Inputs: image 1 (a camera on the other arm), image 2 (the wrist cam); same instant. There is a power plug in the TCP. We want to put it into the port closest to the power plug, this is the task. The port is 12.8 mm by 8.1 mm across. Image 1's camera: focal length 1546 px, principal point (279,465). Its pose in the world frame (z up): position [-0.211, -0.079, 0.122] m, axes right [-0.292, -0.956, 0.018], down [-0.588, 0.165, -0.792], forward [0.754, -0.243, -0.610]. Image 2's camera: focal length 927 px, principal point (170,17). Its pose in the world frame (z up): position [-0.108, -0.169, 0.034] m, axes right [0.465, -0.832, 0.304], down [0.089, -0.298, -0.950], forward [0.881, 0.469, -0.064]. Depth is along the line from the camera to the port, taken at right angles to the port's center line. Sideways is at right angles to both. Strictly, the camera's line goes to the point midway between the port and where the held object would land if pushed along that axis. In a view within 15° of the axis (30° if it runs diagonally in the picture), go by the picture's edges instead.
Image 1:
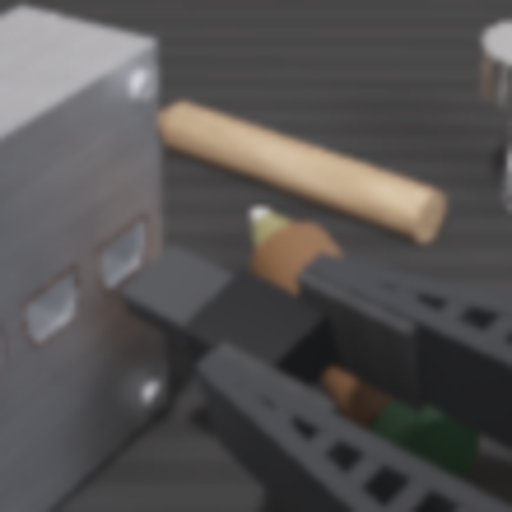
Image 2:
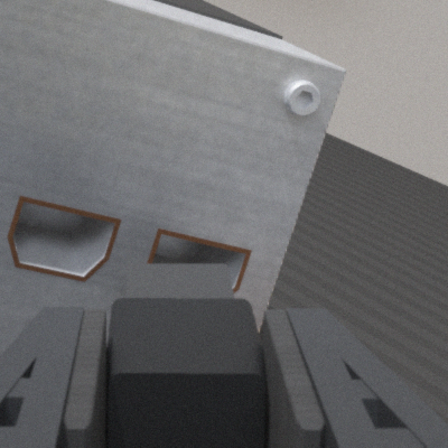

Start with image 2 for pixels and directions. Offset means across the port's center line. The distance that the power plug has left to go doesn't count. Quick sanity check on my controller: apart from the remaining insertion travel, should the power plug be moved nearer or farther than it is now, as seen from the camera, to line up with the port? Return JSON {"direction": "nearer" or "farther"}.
{"direction": "farther"}

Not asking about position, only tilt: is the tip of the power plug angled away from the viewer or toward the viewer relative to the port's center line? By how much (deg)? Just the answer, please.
9° away

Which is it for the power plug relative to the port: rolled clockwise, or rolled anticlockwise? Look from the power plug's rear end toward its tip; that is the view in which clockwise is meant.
Anticlockwise

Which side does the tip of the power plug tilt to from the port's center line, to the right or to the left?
Right

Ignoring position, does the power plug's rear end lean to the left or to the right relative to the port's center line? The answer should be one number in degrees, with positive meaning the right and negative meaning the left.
-9

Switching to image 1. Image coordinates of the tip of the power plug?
(150,284)

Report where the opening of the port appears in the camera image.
(122,255)

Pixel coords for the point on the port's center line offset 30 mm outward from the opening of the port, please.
(279,305)

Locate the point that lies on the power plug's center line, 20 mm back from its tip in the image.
(240,332)

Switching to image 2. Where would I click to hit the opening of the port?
(195,271)

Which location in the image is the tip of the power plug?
(177,292)

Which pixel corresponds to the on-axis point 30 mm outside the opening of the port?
(266,383)

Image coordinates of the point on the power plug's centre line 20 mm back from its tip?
(182,363)

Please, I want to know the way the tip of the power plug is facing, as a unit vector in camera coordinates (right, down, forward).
[-0.02, -0.08, 1.00]

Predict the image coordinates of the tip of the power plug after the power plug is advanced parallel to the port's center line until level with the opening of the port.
(162,265)

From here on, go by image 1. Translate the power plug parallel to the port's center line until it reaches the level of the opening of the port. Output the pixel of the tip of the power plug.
(105,269)

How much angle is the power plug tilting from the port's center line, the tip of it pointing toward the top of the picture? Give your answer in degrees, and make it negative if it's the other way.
+8

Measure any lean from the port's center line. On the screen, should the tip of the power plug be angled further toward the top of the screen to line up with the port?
No

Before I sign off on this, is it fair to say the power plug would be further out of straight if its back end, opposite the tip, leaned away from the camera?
No

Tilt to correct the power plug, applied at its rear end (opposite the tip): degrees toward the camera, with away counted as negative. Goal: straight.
-10°
